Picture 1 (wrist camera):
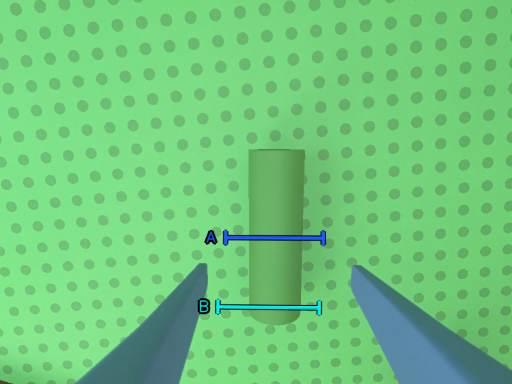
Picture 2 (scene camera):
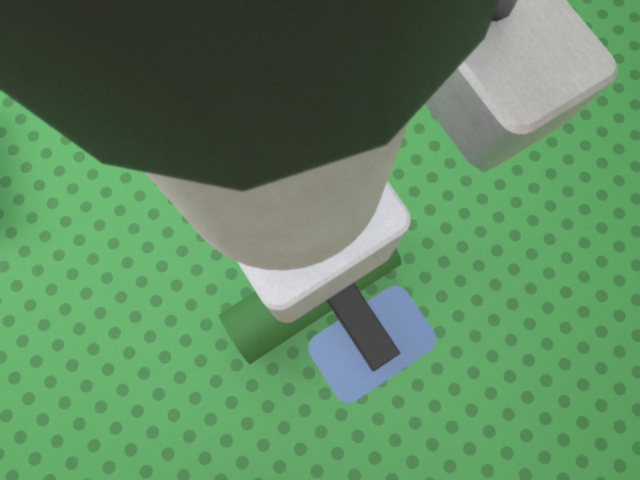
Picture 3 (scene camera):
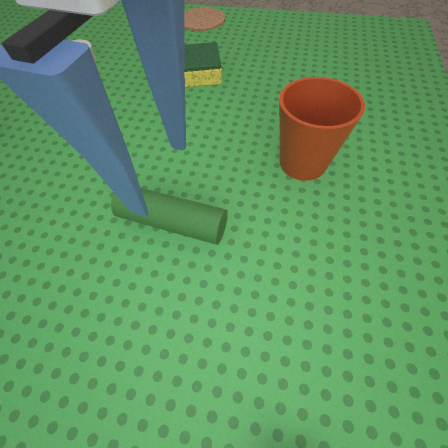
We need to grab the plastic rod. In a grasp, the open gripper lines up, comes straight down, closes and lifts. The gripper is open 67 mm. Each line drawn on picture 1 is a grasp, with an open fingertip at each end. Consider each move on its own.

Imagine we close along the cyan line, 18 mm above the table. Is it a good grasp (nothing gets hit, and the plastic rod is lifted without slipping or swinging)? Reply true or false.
true

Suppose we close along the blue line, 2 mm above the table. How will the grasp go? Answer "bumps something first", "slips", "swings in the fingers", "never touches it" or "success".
success
